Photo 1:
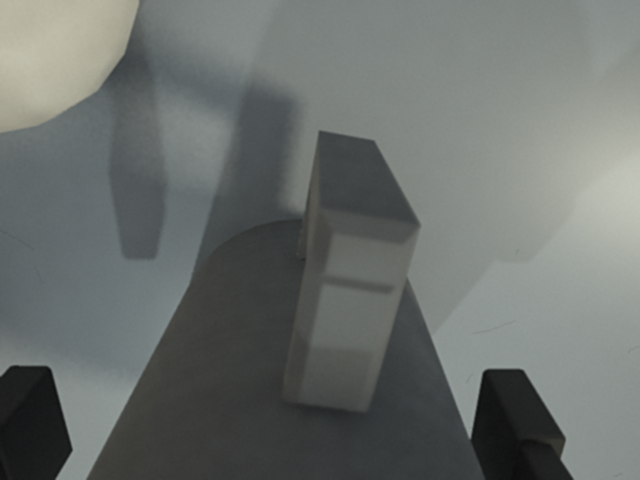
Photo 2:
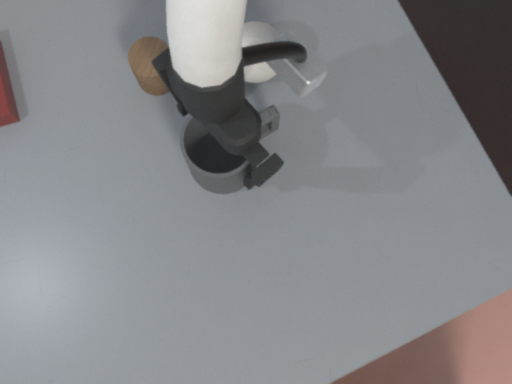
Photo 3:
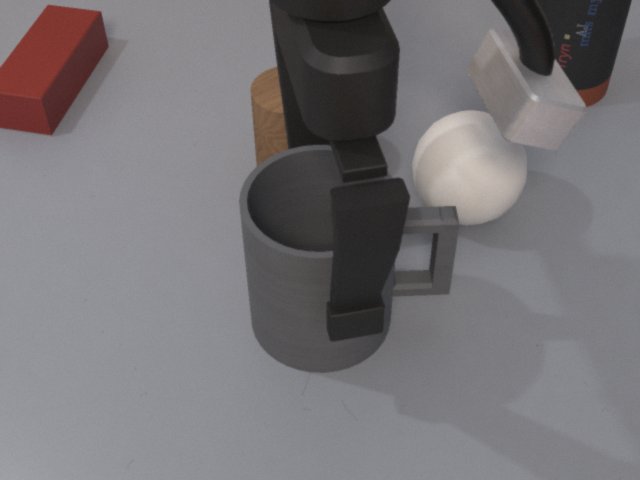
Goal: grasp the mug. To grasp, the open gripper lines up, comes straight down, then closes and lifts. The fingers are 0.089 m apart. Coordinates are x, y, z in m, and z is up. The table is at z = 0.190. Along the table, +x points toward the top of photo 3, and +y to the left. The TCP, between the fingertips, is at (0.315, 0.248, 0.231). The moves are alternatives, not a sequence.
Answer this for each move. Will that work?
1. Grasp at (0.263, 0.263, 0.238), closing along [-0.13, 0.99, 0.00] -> No
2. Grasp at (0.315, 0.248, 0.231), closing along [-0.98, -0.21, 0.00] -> Yes
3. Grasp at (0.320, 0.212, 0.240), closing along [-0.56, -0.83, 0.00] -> No
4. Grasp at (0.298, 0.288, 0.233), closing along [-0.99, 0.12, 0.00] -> No
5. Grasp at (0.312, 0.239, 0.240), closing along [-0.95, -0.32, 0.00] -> Yes
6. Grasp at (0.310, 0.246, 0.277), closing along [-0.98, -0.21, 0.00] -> No
